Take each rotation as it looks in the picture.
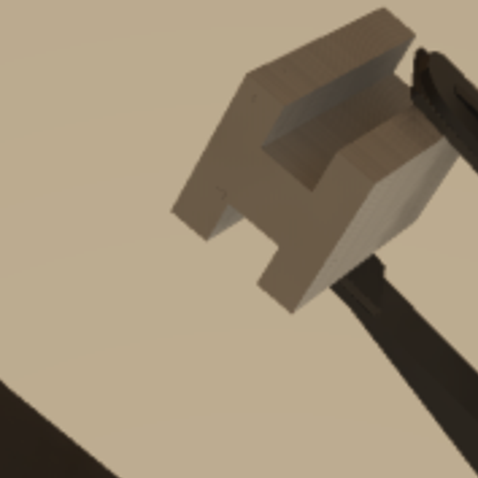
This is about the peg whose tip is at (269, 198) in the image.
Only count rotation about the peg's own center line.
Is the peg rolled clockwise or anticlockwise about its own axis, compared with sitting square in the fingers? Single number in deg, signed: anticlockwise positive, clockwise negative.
18
